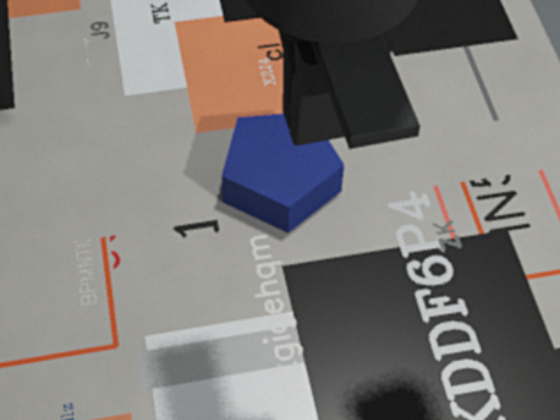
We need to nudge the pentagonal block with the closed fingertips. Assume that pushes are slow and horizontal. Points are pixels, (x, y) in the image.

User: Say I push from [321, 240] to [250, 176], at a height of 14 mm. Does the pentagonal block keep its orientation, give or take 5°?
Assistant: No
